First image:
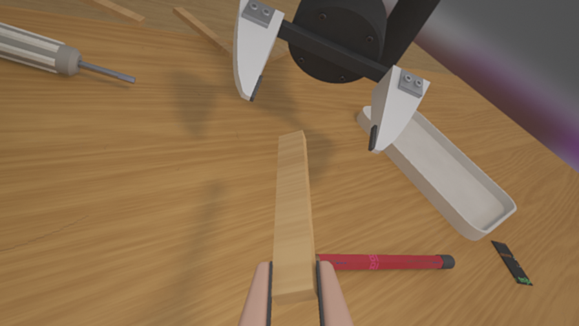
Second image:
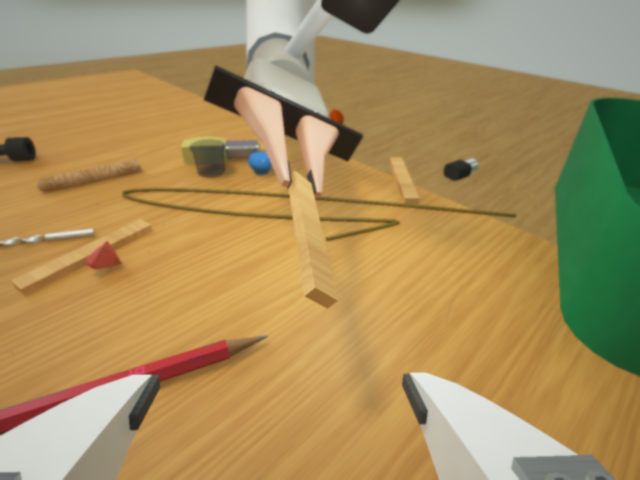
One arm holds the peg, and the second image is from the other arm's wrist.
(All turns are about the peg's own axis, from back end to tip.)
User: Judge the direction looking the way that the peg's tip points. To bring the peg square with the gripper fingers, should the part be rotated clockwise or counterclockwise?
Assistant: clockwise
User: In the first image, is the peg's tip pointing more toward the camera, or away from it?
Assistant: away
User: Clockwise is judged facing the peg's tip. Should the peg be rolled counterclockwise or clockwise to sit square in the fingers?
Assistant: counterclockwise
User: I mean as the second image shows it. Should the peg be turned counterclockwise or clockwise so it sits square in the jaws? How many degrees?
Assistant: counterclockwise, 17°
